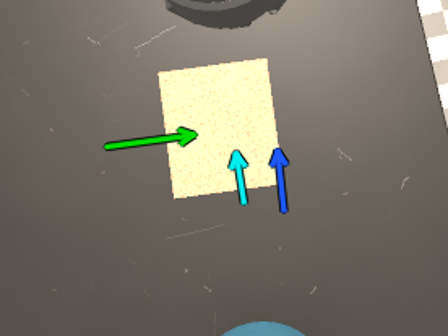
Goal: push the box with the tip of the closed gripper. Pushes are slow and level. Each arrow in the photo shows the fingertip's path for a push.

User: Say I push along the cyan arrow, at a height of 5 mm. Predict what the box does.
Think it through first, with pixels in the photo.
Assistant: The push goes from (244, 202) to (236, 153).
In the photo, it goes mostly up.
The center of mass is at (226, 125). Projected to the push's height, it's at (230, 123).
The push's line passes through the center of mass.
Pushing up, through the center of mass, slides it with almost no turn.
Answer: It slides along with almost no turn.
